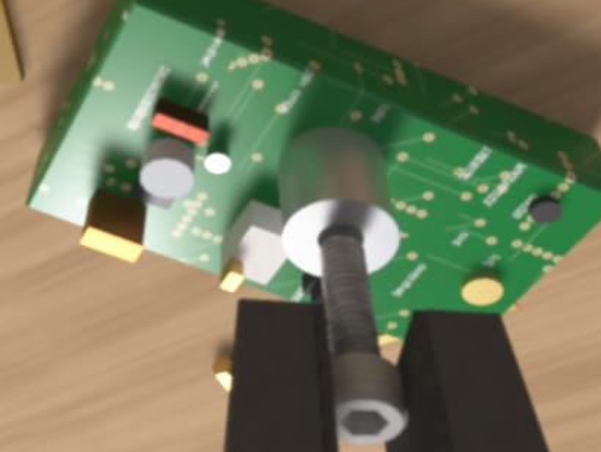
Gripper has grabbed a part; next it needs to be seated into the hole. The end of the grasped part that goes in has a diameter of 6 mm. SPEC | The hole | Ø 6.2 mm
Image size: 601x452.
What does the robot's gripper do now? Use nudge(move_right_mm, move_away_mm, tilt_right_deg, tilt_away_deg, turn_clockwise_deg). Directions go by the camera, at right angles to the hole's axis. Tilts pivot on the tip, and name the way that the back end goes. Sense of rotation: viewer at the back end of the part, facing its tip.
nudge(0.1, -0.1, 0, 0, 0)

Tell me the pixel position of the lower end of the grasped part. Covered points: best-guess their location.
x=341, y=250

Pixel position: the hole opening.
x=340, y=240

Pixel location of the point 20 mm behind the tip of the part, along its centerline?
x=361, y=402

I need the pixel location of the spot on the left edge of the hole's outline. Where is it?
x=316, y=241

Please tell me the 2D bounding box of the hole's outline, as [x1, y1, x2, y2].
[316, 223, 364, 256]

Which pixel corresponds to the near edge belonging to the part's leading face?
x=339, y=235

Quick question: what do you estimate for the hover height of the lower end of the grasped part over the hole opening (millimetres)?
2 mm

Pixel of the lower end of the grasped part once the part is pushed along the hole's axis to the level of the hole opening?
x=340, y=240
